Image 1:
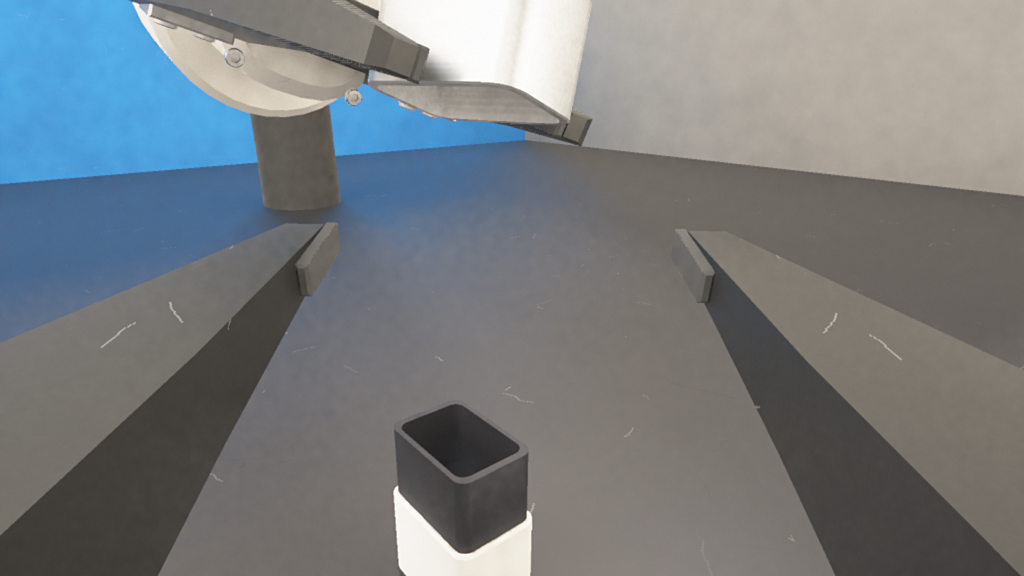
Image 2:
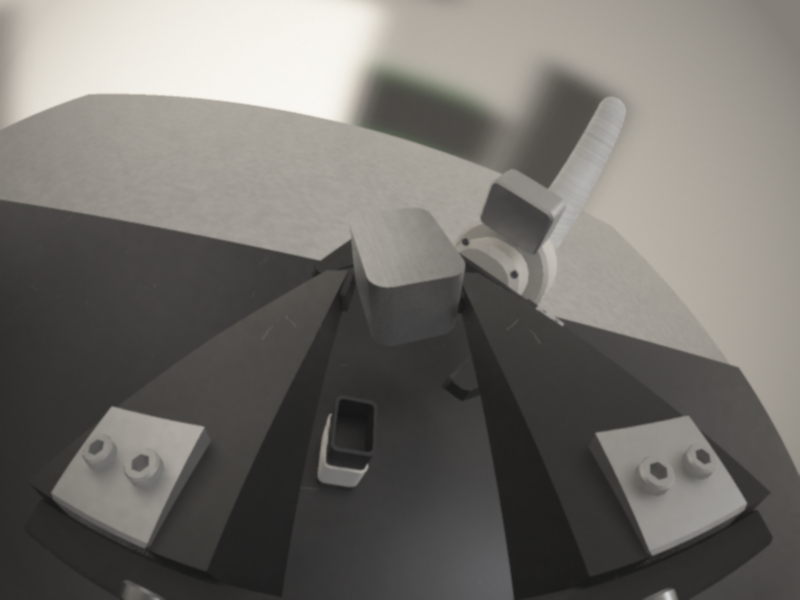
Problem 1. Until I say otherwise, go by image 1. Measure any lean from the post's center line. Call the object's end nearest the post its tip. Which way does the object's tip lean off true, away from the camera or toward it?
Toward
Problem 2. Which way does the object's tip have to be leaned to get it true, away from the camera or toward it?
Away
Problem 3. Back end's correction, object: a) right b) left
b
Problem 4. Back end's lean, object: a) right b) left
a
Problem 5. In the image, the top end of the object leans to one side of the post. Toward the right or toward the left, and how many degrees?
Toward the right, 11°
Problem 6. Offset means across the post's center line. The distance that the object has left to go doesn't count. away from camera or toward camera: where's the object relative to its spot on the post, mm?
toward camera, 1 mm
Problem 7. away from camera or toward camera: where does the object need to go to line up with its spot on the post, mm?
away from camera, 1 mm
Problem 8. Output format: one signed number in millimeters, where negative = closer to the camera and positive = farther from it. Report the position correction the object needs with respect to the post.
1
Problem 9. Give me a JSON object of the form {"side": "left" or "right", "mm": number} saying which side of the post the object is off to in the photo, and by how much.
{"side": "right", "mm": 3}
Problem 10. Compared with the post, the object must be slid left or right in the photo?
Left
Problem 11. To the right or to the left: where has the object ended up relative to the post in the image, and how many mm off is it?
To the right, 3 mm
